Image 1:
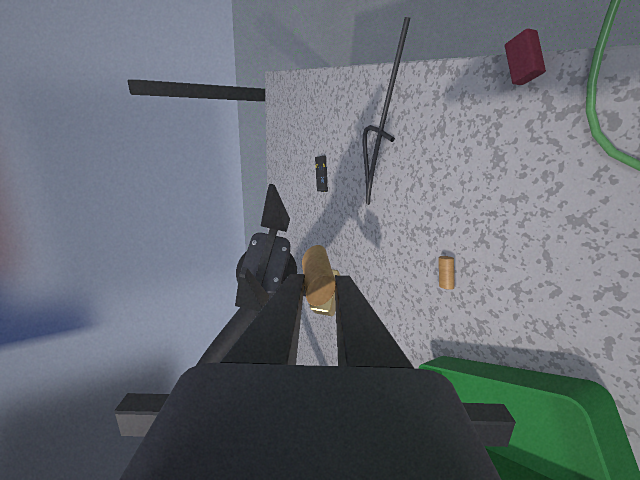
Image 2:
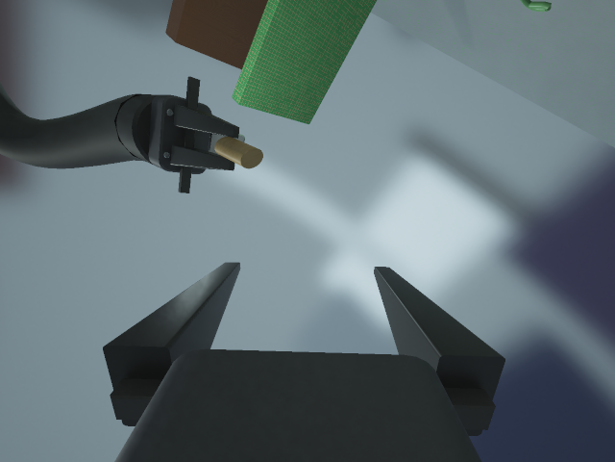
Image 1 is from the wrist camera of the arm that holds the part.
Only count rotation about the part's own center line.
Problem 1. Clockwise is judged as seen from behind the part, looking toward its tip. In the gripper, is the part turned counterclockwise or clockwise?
clockwise
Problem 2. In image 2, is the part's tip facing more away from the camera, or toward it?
toward
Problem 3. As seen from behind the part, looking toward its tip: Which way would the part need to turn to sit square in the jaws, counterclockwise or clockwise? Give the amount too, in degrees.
26° counterclockwise
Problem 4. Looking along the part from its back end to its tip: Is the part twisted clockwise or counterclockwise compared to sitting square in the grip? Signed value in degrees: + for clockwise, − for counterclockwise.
26
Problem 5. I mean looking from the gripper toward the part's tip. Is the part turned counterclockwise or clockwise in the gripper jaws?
clockwise
